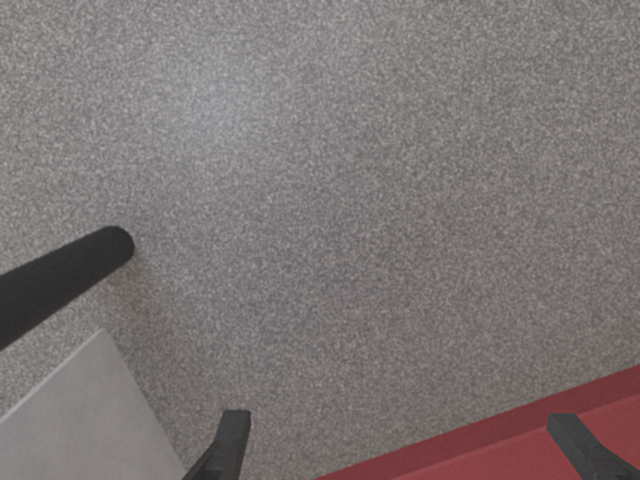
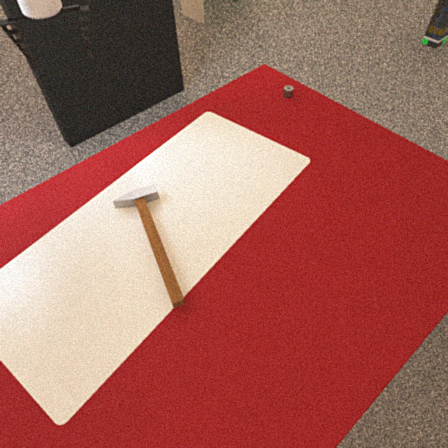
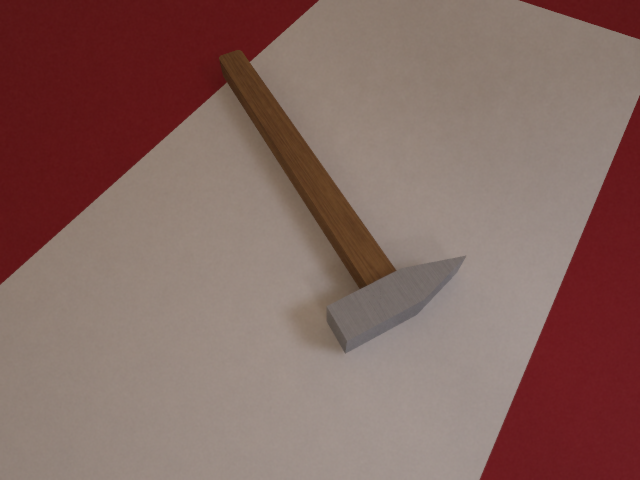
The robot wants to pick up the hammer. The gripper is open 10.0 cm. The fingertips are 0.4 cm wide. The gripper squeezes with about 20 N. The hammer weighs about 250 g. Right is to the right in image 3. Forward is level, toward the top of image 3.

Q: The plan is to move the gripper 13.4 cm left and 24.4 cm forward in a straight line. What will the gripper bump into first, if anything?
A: Nothing
